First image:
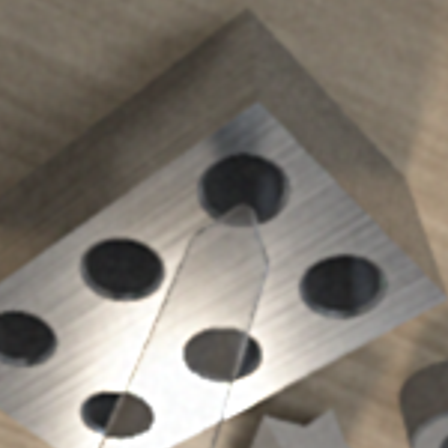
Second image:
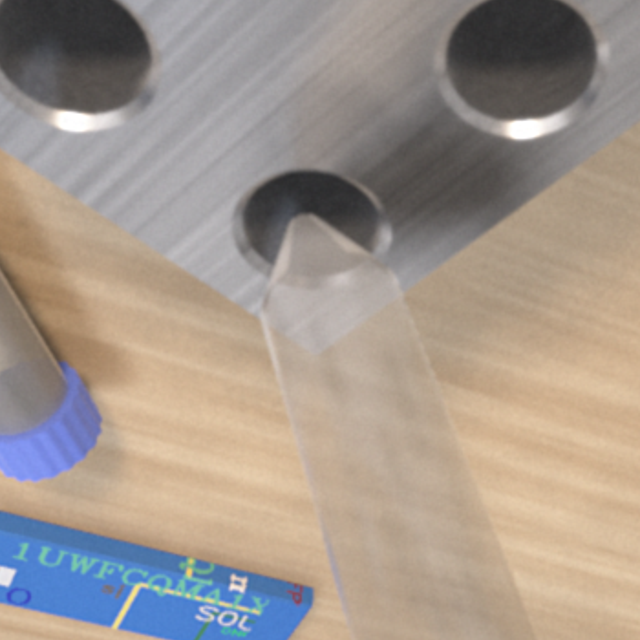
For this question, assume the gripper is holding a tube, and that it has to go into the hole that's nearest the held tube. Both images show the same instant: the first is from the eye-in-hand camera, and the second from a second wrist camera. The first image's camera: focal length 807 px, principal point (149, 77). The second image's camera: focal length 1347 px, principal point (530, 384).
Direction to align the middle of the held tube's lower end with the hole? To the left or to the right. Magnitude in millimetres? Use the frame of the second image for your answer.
right, 1 mm
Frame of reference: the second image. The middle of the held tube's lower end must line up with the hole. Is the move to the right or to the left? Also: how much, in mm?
right, 1 mm
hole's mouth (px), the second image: (311, 232)
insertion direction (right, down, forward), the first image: [0.06, -0.49, 0.87]
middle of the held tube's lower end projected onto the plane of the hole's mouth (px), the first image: (244, 203)
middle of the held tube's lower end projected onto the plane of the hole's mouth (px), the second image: (306, 211)
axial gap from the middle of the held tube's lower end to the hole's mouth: 3 mm
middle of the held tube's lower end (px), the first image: (244, 212)
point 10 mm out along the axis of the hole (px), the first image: (245, 223)
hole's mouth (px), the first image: (243, 191)
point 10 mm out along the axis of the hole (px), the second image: (307, 289)
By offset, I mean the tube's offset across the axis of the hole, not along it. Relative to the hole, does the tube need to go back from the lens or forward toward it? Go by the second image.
Back from the lens, 3 mm.
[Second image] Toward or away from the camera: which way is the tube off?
Toward the camera
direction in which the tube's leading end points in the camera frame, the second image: [-0.32, -0.70, 0.64]
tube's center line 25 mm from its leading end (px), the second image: (355, 376)
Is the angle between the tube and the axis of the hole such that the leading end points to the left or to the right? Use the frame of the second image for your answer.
left
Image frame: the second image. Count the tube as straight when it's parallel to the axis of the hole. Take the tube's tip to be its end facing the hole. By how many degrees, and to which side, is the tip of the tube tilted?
15° to the left
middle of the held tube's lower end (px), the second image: (304, 227)
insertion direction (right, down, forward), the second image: [-0.06, -0.73, 0.68]
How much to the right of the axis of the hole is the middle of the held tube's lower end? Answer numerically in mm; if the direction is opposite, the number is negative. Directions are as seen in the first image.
0
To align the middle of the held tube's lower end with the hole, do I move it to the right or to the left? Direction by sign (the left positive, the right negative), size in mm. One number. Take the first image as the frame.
0
